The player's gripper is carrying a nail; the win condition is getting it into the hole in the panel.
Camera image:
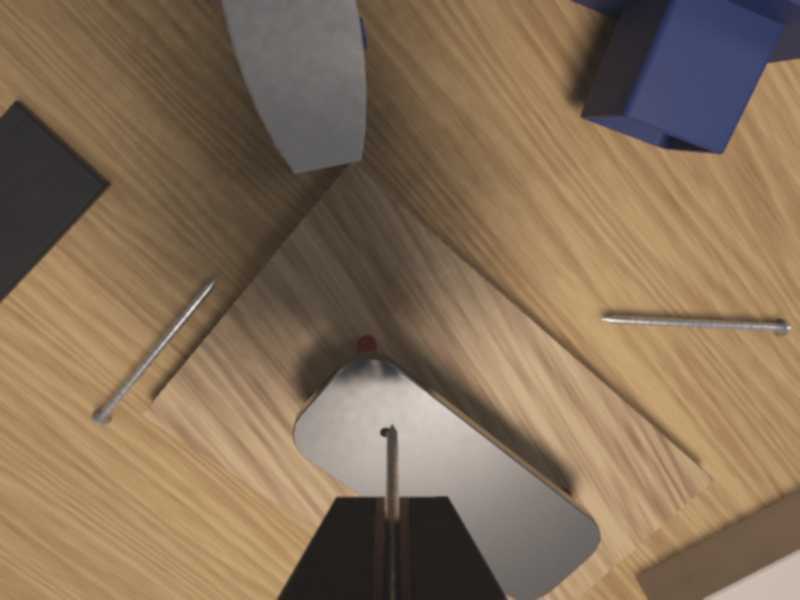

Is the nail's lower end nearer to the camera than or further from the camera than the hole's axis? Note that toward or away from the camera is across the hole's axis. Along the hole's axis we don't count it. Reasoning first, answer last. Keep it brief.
Leading end at (392, 424), hole at (385, 432)
Gap along the axis ≈ 11.6 mm
Pushed straight in, it lands at (389, 398)
Its miss has a component of 33.3 px nearer to the camera
Scale that way ≈ 3.77 px/mm
Offset = 33.3 / 3.77 = 8.8 mm
Answer: nearer
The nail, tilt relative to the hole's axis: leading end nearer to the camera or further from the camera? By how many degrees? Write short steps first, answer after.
If it were straight, the nail would be seen about 31° from end-on
It's seen about 32° from end-on
Its tail end leans 32 - 31 = 1° further from the camera, so its leading end points nearer to the camera
Answer: nearer, 1°
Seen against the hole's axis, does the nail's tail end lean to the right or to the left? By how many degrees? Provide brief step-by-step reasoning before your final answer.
Leading end at (392, 424)
30 mm back along its center line: (392, 525)
If it were straight, that would be at (401, 522)
The difference has a component of 9.7 px to the left
At about 6.24 px/mm, that's 9.7 / 6.24 = 1.6 mm
Its tail end leans asin(1.6 / 30) = 3° that way, so its leading end points to the right
Answer: left, 3°
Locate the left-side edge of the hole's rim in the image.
(379, 432)
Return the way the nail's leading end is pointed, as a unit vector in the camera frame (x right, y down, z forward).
[-0.01, -0.32, 0.95]
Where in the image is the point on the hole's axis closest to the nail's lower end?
(387, 461)
